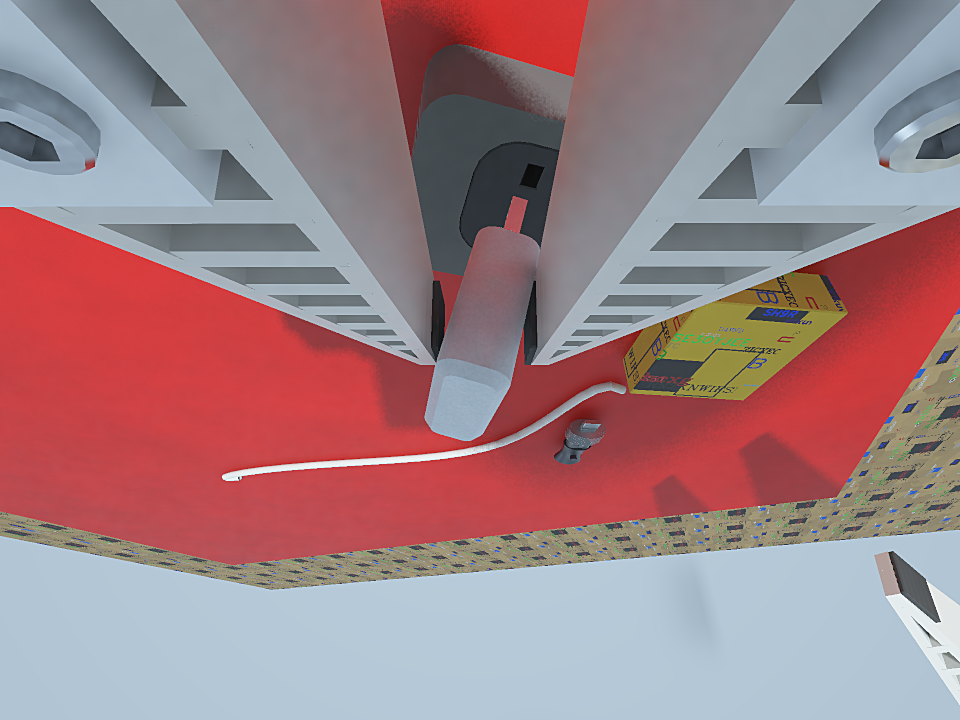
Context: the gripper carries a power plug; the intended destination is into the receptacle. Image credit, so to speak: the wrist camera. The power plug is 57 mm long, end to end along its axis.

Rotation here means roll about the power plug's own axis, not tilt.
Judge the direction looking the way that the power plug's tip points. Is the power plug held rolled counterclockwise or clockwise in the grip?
clockwise

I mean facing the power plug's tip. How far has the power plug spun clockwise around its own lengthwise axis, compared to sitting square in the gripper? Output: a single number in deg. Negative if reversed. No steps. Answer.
-11

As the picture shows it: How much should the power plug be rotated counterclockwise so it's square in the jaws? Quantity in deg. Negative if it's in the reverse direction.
11
